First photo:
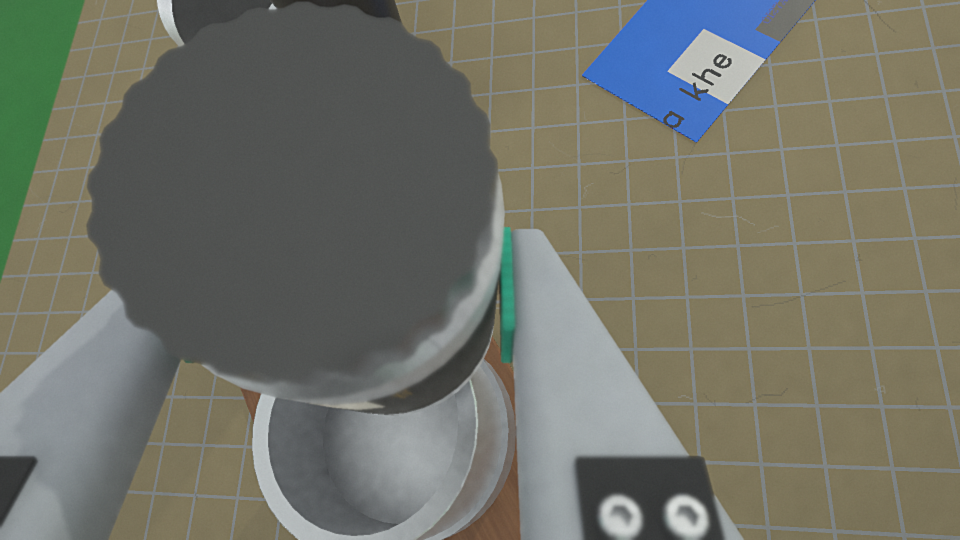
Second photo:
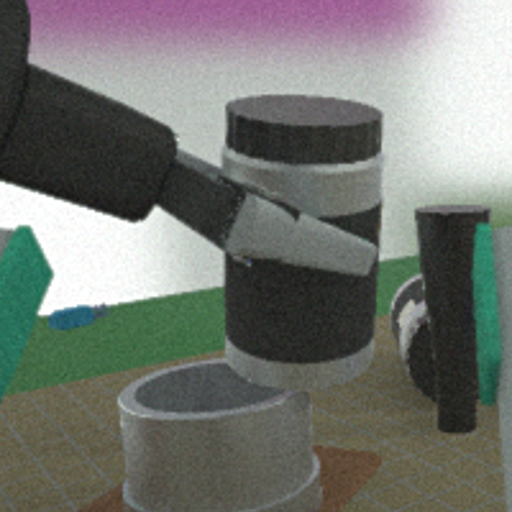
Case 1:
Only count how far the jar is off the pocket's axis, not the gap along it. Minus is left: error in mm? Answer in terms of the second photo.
30.7 mm
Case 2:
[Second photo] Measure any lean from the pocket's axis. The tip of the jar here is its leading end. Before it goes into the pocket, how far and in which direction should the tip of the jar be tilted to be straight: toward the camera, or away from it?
12° toward the camera
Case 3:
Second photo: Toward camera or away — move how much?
2.8 mm toward the camera.
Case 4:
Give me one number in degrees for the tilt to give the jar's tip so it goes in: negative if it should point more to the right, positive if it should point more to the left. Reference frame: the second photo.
-3°
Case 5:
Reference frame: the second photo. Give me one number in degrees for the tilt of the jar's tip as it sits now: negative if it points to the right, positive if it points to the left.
+3°
